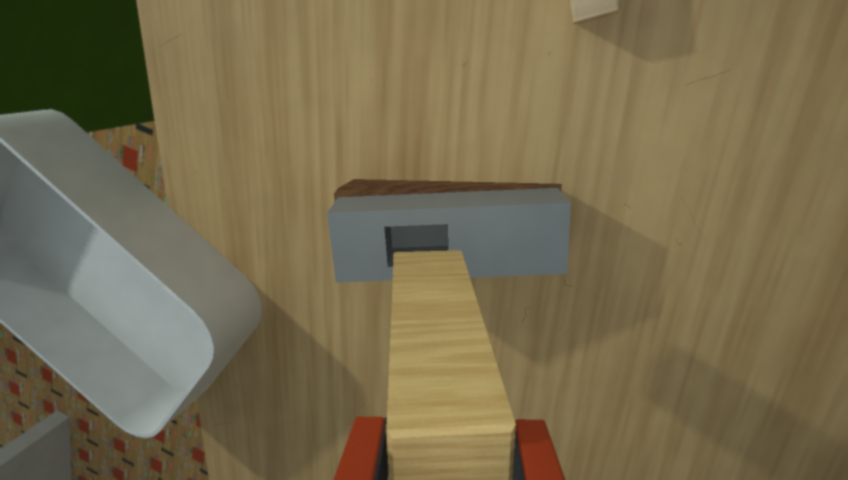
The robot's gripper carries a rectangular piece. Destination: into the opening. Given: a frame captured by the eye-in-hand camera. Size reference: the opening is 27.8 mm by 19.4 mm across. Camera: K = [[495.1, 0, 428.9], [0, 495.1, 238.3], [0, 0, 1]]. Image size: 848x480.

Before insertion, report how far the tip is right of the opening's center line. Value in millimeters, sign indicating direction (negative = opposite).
5.5

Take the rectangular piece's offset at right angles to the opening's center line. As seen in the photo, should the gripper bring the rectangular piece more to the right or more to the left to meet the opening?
It should bring it more to the left.

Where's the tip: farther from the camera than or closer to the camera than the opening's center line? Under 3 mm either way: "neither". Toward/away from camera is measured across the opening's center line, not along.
farther

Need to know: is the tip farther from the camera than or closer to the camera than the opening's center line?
farther

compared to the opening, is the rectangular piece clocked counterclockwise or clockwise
clockwise

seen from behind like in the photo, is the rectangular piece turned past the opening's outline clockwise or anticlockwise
clockwise

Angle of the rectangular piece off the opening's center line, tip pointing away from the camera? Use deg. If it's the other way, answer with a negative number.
1

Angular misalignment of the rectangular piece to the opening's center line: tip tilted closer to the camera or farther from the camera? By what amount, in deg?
farther, 1 degree

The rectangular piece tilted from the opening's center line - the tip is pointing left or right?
left

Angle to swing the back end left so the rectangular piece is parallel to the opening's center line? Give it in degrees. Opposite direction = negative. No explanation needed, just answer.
4

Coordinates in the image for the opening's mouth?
(417, 246)

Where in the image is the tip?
(427, 271)

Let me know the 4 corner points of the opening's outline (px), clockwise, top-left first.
(384, 226), (447, 224), (449, 264), (387, 267)

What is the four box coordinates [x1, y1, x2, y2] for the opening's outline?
[384, 224, 449, 267]

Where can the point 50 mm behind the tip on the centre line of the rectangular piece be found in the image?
(435, 334)

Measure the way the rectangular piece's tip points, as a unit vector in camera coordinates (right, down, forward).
[-0.05, -0.34, 0.94]

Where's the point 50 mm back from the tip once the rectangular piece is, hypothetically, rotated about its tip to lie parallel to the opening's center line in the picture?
(424, 335)

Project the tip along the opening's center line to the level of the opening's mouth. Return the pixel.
(428, 256)

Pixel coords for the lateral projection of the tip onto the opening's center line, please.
(415, 260)
